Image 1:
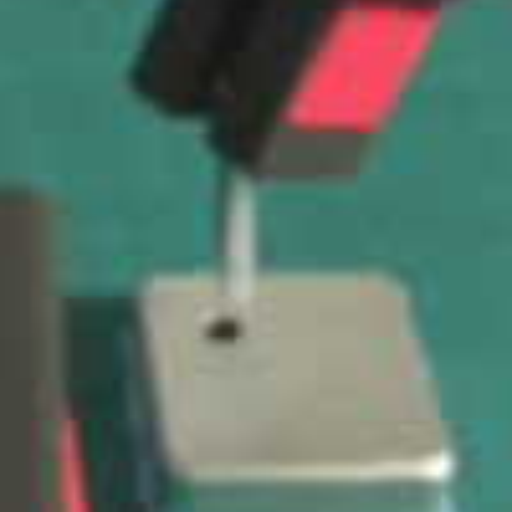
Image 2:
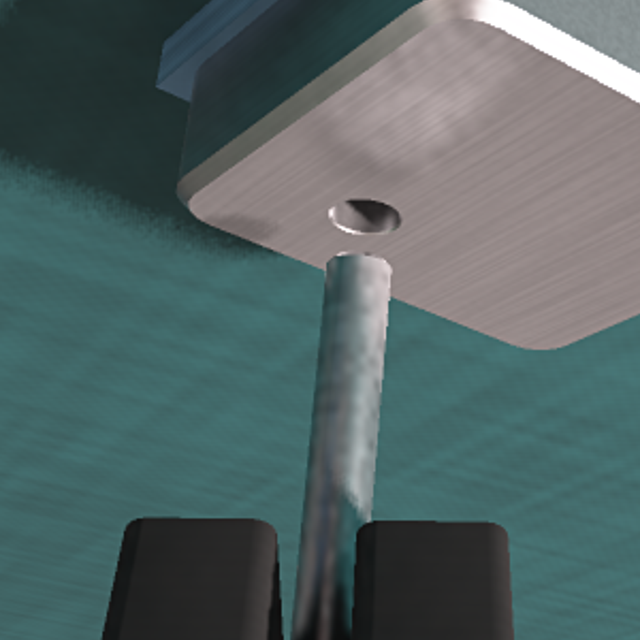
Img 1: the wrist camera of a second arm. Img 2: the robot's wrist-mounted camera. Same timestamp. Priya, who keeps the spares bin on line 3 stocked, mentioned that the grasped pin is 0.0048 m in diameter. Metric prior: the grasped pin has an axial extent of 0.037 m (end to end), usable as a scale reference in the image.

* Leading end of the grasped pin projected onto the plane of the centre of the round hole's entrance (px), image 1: [232, 323]
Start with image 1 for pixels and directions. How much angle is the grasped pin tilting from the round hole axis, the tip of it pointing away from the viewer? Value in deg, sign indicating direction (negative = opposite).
4.2
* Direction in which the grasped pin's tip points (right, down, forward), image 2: [0.07, -0.93, 0.36]
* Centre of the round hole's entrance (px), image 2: [365, 217]
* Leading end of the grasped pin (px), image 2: [359, 260]
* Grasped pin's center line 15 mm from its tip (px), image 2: [341, 458]
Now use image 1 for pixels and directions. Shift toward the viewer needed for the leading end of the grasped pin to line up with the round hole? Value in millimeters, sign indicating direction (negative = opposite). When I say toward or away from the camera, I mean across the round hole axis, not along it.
1.4
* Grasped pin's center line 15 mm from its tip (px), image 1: [234, 210]
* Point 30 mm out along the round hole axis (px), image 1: [236, 147]
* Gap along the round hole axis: 4.7 mm
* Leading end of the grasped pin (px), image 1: [234, 295]
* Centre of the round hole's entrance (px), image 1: [221, 328]
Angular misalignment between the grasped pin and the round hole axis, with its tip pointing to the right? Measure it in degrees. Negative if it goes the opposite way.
3.7
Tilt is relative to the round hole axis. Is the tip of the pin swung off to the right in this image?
Yes.
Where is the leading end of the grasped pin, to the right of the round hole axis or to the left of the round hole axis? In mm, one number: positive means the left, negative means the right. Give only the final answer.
-1.3
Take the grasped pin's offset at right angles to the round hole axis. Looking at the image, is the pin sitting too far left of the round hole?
No
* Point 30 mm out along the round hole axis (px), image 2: [327, 606]
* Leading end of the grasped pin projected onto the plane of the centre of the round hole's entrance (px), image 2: [365, 204]
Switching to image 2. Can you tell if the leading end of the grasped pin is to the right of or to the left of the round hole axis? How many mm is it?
0.1 mm left
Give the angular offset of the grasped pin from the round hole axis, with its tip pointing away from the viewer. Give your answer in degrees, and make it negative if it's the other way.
-5.6
